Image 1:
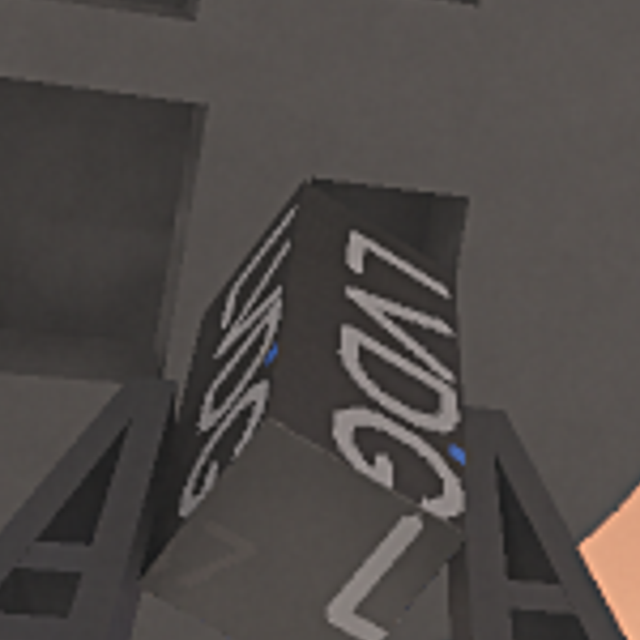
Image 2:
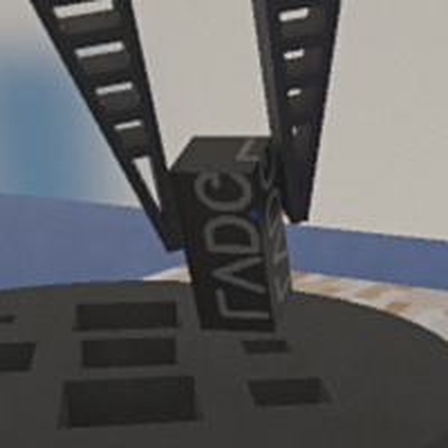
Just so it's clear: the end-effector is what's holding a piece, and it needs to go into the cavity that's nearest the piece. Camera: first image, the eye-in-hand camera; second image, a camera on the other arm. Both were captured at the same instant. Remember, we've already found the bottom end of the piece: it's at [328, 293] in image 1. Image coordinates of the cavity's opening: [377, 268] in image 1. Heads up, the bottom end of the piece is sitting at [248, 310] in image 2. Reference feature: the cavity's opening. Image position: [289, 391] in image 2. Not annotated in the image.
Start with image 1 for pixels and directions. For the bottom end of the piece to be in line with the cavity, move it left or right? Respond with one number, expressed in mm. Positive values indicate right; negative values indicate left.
10.2
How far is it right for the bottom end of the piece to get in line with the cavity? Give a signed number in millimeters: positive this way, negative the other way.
10.2
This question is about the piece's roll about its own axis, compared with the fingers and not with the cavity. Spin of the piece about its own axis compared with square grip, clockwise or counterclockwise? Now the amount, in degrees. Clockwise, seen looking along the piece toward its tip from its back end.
clockwise, 29 deg
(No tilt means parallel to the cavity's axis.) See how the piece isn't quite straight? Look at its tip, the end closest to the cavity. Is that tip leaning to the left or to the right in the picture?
Right
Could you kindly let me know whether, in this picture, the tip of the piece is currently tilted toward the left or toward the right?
The tip is tilted toward the right.
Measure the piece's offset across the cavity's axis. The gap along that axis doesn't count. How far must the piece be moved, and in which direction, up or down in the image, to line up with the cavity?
3.9 mm down
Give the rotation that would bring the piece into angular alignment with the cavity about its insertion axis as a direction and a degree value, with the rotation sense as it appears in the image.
anticlockwise 24 deg
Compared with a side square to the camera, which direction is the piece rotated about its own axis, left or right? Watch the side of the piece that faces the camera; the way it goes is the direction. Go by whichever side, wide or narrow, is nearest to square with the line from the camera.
right
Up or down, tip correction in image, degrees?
Down 14°
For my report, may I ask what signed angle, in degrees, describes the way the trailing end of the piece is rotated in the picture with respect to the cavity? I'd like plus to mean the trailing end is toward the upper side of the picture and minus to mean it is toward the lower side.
-14°
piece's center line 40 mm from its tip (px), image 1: [304, 534]
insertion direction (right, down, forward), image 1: [-0.23, -0.08, 0.97]
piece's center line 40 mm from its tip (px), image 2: [223, 167]
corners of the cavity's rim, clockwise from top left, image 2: [246, 380], [318, 377], [334, 402], [256, 407]
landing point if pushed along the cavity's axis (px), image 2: [249, 391]
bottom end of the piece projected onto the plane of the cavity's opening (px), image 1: [299, 243]
